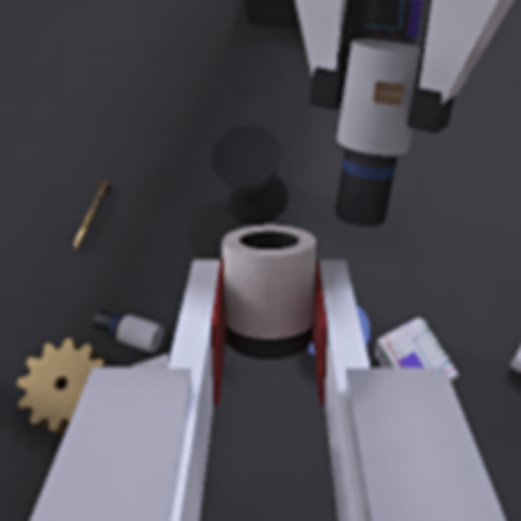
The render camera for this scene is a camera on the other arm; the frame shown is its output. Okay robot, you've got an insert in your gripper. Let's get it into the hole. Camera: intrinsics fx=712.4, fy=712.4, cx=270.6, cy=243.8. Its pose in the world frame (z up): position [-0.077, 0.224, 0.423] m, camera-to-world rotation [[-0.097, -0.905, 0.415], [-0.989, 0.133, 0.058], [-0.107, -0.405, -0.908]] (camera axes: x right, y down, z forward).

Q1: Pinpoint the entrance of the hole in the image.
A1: (269, 240)
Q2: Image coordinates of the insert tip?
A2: (359, 217)
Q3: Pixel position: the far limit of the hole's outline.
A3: (271, 231)
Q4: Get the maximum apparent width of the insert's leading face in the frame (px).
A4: 49
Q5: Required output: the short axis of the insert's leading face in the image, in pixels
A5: 17
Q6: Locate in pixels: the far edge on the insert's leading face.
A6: (358, 208)
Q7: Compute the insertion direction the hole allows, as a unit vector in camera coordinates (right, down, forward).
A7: [0.00, 0.94, 0.33]
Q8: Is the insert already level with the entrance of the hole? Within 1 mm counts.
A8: Yes
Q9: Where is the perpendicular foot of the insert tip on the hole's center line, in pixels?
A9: (269, 236)
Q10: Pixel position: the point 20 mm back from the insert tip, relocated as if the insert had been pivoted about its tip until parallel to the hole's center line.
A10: (363, 136)
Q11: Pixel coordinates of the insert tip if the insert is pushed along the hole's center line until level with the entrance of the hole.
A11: (359, 221)
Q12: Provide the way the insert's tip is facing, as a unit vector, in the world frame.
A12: [-0.65, 0.26, -0.72]
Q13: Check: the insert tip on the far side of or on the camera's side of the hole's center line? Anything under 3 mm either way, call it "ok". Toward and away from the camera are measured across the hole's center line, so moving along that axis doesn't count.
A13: Far side
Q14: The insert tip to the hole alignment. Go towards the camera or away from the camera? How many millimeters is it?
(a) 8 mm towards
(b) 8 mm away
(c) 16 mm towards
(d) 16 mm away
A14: c
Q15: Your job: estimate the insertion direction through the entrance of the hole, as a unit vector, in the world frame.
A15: [-0.72, 0.14, -0.68]
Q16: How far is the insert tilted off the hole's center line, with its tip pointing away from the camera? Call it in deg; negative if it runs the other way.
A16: 4
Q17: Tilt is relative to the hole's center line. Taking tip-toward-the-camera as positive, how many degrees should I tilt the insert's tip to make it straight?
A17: 4 degrees
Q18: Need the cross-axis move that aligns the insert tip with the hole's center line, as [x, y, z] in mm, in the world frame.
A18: [-7.8, 21.9, 12.8]
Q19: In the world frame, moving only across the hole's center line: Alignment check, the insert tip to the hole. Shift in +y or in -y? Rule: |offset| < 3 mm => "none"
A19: +y
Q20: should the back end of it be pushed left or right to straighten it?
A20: left
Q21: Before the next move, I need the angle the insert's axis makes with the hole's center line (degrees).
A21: 8
